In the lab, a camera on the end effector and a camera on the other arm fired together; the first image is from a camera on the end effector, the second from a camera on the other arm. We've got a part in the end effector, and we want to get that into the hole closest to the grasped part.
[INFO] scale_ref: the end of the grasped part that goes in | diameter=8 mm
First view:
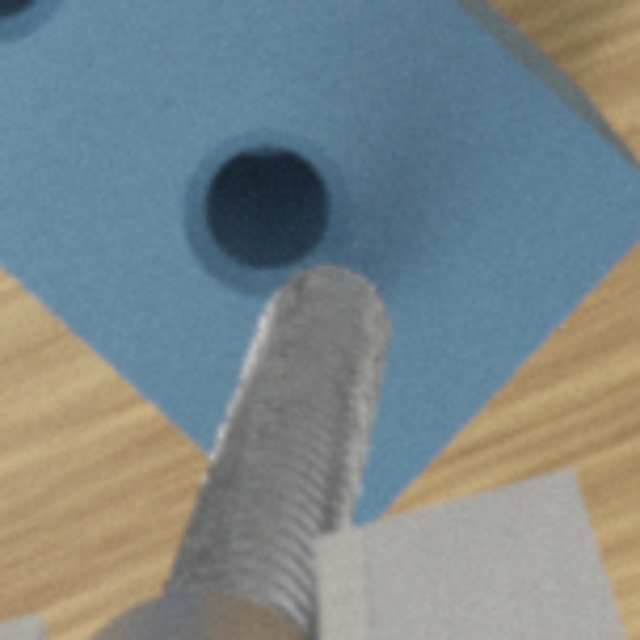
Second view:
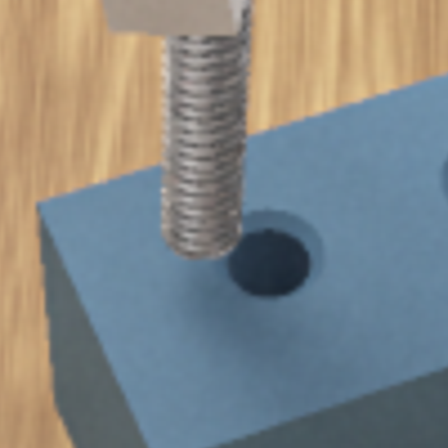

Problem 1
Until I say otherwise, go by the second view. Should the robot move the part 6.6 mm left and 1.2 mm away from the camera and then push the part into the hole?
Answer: Not yet. That move goes the wrong way. Tilt the part's back end 9 degrees towards the camera, pivoting on its tip. Shift the part 6.6 mm right and 1.2 mm away from the camera. Then slide it straight in.
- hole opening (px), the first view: [267, 213]
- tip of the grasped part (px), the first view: [329, 322]
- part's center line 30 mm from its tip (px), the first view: [265, 543]
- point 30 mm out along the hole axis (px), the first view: [275, 371]
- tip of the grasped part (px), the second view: [201, 233]
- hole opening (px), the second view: [269, 255]
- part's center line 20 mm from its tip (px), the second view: [206, 77]
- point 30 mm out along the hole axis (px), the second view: [276, 57]
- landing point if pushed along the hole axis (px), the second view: [201, 263]
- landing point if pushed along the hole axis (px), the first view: [326, 297]
